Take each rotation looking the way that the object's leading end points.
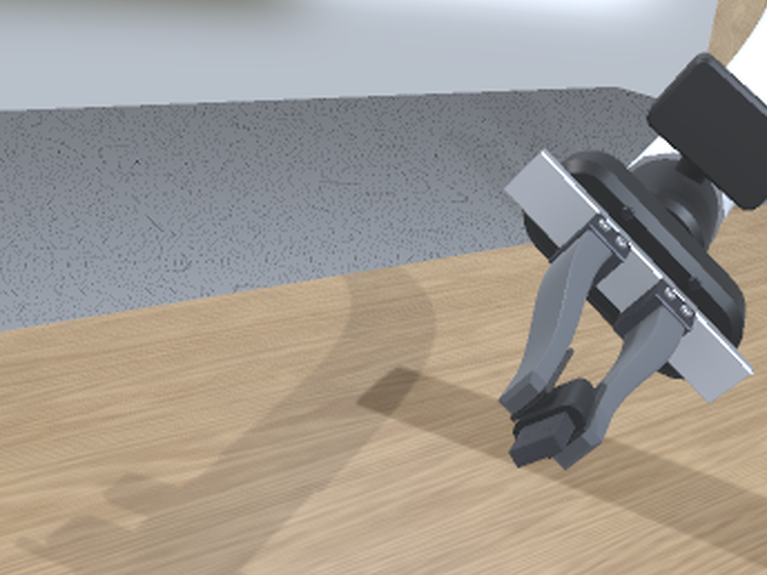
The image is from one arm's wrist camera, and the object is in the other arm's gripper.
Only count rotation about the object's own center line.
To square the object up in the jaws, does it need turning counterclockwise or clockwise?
clockwise
